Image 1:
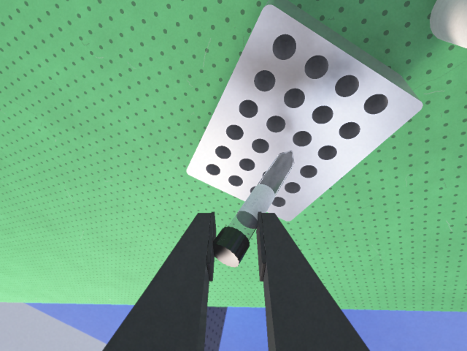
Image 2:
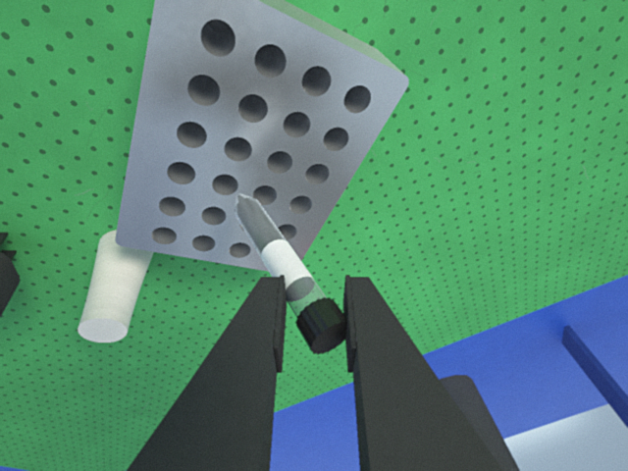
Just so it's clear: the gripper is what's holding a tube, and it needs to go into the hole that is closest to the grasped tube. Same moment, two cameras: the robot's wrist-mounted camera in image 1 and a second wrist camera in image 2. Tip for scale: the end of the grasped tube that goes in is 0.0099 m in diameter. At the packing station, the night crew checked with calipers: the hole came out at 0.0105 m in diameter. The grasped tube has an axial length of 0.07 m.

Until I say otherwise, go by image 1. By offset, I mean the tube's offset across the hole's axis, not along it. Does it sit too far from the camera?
Yes.
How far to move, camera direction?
1 mm toward the camera.
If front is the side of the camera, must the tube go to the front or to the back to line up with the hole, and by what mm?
To the front, 1 mm.
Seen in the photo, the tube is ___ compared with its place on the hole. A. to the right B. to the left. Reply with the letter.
B
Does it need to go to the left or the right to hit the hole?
right
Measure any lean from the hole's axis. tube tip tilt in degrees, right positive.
18
